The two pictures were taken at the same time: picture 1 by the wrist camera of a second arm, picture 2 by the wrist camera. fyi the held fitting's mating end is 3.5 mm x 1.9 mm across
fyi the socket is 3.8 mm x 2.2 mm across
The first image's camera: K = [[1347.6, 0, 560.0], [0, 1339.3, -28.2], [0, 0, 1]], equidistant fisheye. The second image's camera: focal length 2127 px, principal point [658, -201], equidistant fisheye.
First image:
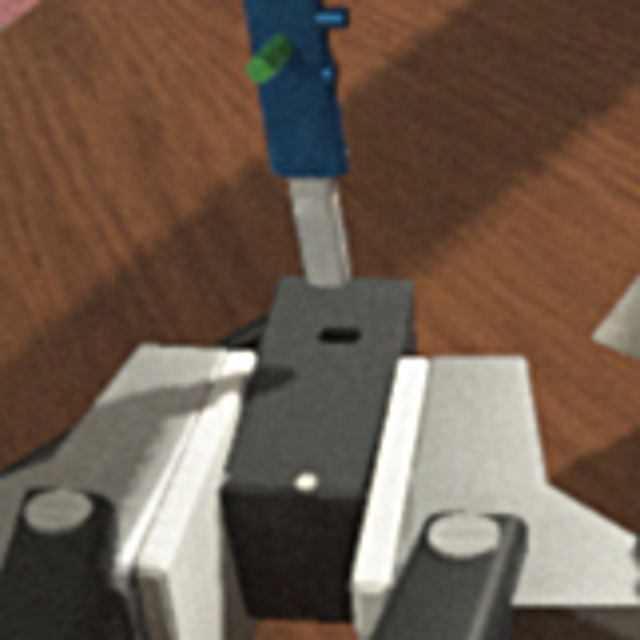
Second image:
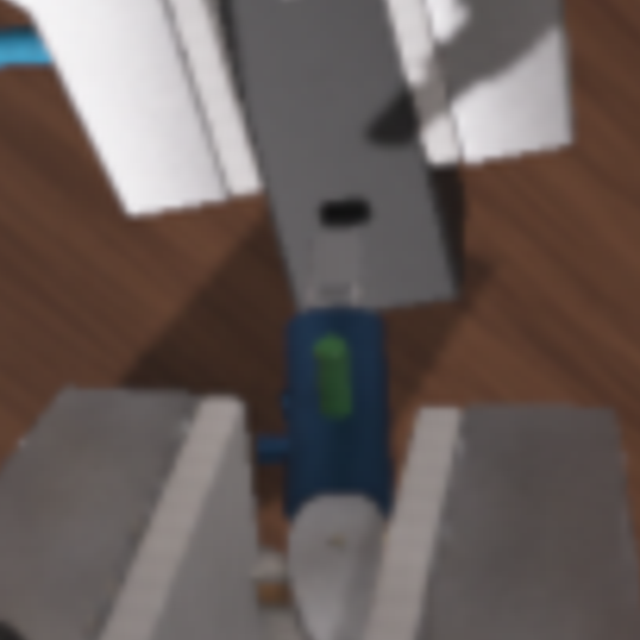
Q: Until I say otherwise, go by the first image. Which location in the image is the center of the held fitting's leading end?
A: [329, 280]

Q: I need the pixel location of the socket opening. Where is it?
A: [338, 334]

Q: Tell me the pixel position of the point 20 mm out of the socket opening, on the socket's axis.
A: [317, 135]

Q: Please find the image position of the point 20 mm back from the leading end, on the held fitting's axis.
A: [291, 57]

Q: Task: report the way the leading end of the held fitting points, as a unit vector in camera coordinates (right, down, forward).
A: [0.07, 0.94, 0.32]

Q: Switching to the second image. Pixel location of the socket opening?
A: [345, 213]

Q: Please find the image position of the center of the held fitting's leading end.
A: [334, 243]

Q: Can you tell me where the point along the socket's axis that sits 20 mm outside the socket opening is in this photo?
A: [322, 358]

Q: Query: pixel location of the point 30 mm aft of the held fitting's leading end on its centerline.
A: [340, 517]

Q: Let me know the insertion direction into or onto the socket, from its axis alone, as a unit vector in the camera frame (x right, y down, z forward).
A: [-0.06, -0.29, 0.96]

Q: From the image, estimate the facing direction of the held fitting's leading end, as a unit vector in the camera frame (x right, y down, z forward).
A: [-0.14, -0.35, 0.93]

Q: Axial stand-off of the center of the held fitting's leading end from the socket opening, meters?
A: 0.007 m

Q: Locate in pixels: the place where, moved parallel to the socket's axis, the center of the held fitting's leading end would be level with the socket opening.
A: [341, 197]

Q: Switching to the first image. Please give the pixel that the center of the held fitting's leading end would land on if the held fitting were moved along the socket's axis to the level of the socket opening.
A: [336, 344]

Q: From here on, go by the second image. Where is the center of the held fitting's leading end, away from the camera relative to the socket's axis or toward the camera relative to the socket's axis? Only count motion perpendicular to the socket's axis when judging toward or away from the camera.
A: Toward

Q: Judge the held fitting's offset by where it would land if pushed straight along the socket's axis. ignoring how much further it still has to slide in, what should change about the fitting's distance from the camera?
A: make it farther

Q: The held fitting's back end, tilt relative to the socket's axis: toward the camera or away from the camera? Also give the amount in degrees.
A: Away, 3°

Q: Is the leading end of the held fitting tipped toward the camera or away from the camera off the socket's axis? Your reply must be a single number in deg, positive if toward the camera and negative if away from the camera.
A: 3

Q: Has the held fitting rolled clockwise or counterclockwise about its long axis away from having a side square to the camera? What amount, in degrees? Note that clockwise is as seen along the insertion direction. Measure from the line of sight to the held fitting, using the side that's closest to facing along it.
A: Can't tell exactly from this view: probably between 26° clockwise and 9° counterclockwise. A closer look or another angle would help.

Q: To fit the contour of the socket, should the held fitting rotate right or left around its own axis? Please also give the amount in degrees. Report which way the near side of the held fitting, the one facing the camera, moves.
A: Can't tell exactly from this view: probably between 18° left and 13° right. I'd look again from closer, or from another side.

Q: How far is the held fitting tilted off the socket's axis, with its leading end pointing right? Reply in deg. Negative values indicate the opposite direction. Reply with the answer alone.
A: -5

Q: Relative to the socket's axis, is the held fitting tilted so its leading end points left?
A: Yes

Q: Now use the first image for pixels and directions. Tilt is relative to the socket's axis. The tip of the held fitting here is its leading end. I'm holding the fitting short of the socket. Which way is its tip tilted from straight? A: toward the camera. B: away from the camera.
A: A

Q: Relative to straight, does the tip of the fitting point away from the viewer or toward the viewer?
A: toward
